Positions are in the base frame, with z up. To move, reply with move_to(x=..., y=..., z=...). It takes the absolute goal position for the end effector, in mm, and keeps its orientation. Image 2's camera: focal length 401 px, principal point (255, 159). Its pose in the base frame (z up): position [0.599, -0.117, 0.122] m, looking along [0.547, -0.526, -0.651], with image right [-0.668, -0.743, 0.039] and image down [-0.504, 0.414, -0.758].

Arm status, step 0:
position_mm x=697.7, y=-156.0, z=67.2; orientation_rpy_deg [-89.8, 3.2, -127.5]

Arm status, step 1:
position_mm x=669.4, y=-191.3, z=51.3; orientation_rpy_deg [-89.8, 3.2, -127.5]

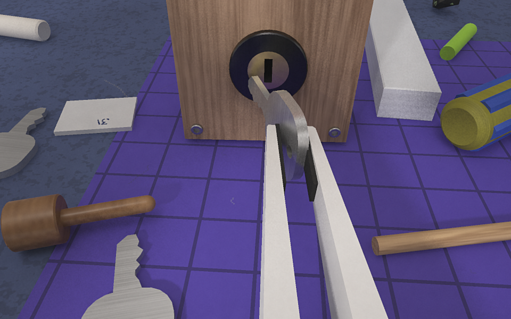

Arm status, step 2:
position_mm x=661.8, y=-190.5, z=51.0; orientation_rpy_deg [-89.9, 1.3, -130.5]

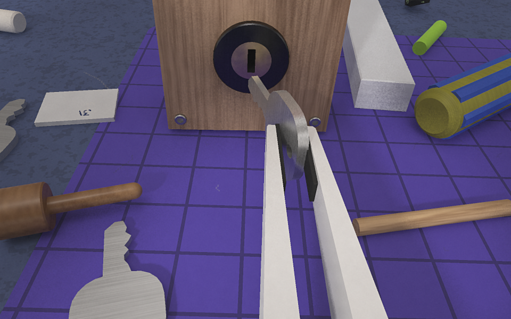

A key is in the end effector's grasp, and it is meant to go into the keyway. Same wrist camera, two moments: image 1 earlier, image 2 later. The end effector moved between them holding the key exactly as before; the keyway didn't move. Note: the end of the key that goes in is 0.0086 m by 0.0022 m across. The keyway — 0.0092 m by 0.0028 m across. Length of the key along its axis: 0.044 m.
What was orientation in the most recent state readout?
[-89.9, 1.3, -130.5]
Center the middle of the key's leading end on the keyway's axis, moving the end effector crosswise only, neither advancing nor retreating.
move_to(x=661.8, y=-190.5, z=55.4)
